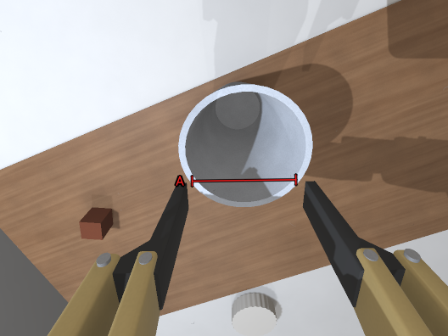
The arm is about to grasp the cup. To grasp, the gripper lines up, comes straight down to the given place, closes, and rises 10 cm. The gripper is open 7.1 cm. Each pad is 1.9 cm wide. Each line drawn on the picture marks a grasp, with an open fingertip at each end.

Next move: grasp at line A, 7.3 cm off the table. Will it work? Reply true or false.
false
